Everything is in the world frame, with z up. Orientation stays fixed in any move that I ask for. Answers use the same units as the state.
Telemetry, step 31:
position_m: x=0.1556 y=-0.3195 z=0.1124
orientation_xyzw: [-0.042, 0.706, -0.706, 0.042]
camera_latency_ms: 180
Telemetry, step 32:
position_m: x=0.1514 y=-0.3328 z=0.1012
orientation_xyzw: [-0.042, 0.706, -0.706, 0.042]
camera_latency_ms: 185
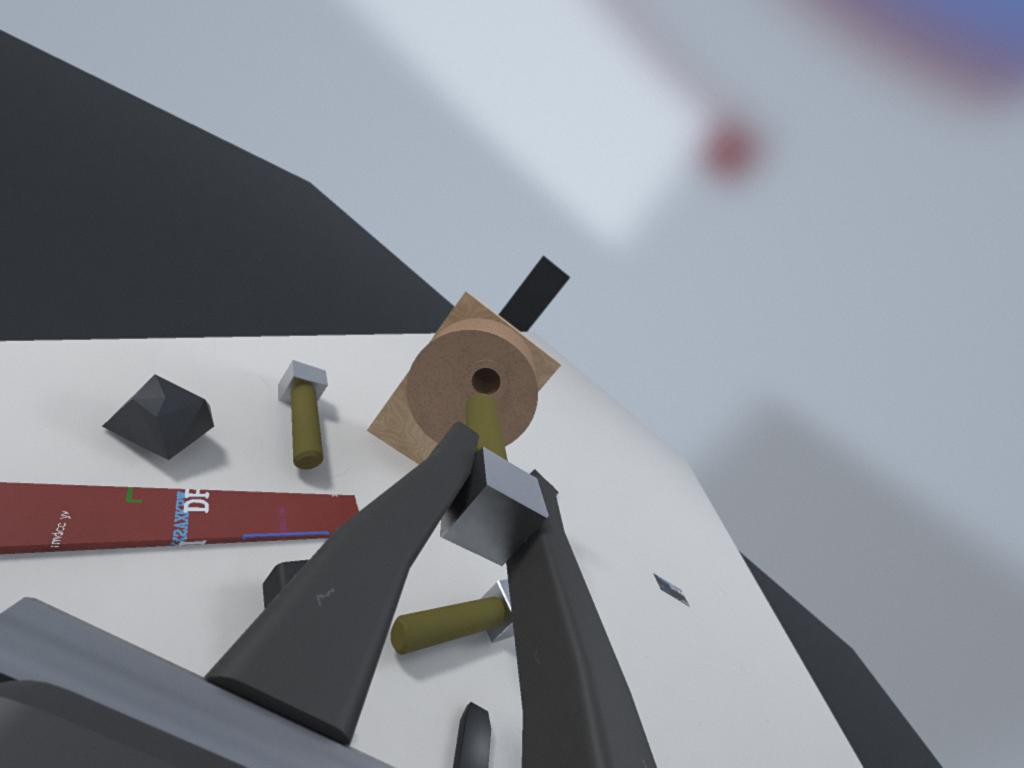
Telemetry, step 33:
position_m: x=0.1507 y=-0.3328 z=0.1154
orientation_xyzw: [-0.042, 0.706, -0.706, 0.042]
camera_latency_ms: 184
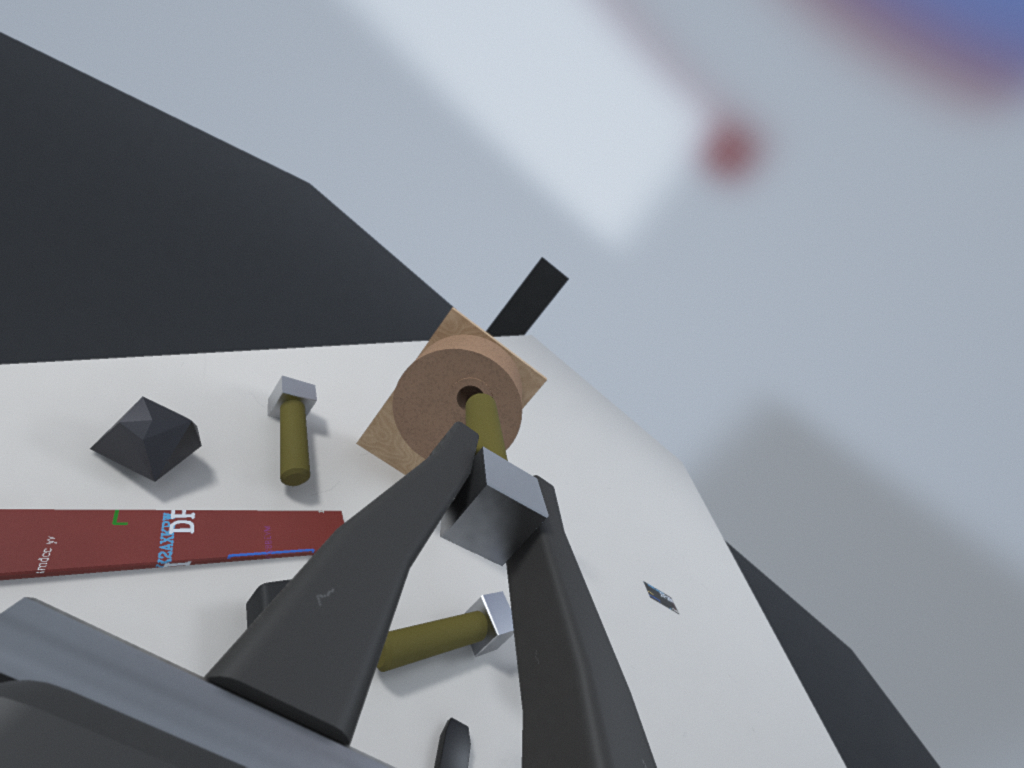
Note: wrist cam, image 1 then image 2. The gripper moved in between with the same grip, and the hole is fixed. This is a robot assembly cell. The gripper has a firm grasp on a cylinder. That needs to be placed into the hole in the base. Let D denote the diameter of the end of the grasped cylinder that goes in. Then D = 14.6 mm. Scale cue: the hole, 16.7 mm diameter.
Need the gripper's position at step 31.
x=0.1556 y=-0.3195 z=0.1124
